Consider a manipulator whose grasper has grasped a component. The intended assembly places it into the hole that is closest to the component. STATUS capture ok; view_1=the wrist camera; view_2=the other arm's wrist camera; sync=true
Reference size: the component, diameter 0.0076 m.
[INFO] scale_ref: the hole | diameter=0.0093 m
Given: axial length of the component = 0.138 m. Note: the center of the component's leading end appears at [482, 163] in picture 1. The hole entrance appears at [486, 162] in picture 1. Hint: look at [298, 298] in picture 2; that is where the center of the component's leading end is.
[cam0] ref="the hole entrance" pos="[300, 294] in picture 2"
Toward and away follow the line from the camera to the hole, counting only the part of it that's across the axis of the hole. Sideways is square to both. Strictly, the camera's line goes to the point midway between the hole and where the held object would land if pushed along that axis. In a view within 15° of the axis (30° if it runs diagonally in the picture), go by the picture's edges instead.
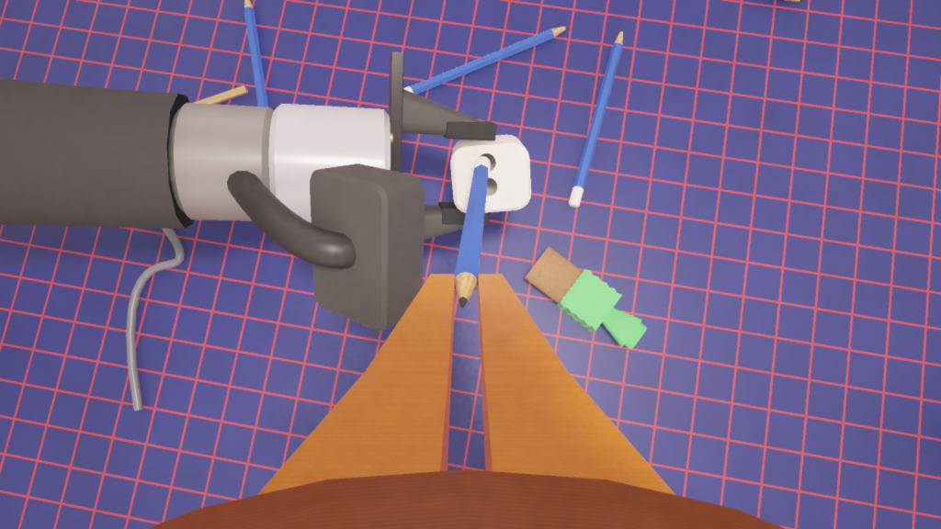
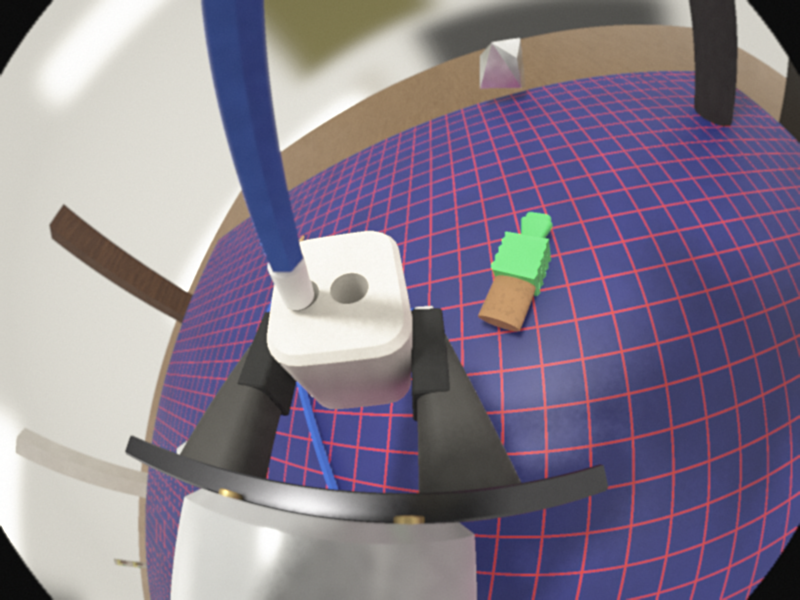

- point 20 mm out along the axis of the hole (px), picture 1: [488, 169]
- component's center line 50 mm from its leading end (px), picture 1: [477, 197]
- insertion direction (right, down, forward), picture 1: [0.00, -0.33, 0.94]
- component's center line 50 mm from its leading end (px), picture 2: [237, 62]
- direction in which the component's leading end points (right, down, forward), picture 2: [-0.09, 0.54, 0.84]
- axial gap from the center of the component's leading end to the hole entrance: 1.1 mm
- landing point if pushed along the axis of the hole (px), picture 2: [300, 300]
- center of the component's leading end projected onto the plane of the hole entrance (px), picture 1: [482, 163]

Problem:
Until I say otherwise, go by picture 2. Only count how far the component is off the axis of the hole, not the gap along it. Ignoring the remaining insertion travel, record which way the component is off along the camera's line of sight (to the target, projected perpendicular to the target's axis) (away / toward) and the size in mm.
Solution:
Toward, 1.8 mm

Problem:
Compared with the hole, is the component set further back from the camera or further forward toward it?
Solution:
Further forward

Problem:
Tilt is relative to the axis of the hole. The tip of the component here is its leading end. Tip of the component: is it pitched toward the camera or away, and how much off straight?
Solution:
Away, 7°

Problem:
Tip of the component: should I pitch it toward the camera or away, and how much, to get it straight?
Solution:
Toward, 7°

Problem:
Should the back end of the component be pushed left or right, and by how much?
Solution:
Left, 4°

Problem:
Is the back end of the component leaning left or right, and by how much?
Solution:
Right, 4°

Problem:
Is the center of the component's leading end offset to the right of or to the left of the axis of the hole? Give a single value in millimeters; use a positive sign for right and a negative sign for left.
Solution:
-0.8

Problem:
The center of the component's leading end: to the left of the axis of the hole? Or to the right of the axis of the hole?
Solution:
left

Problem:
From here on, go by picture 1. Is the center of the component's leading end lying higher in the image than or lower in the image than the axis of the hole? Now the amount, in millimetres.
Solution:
lower, 0.2 mm

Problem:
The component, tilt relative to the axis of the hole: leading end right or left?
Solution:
right
